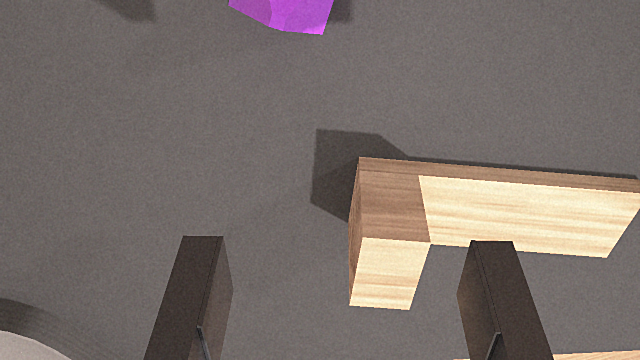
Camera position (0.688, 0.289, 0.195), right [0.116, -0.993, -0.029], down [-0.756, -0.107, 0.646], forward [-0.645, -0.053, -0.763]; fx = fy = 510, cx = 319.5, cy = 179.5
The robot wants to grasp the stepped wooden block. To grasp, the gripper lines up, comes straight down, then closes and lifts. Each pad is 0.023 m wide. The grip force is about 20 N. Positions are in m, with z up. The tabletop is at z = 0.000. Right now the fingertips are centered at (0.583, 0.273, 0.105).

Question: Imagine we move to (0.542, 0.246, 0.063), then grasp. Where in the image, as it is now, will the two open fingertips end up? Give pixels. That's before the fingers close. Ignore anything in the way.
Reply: (317, 255) and (481, 258)

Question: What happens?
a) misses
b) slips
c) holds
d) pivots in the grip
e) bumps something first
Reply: a

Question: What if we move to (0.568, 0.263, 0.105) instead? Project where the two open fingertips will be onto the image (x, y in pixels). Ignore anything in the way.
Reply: (264, 299) and (482, 304)

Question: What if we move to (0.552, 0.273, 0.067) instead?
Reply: (245, 238) and (418, 241)
